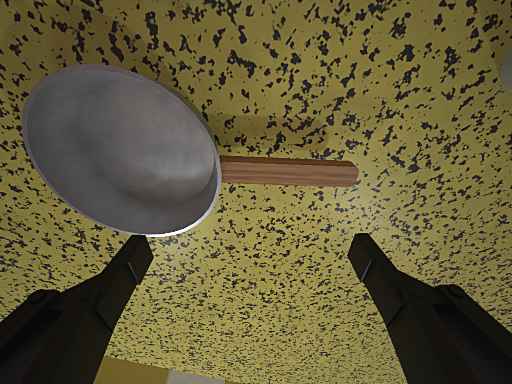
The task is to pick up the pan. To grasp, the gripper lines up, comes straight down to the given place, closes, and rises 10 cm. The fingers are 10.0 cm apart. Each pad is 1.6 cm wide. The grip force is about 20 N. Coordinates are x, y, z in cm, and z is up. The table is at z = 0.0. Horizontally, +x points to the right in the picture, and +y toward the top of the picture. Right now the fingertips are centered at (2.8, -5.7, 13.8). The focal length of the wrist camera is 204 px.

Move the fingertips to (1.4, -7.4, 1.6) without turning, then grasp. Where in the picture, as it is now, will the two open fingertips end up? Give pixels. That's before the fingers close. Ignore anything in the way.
(189, 168) and (285, 168)

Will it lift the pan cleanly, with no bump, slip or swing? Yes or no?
No
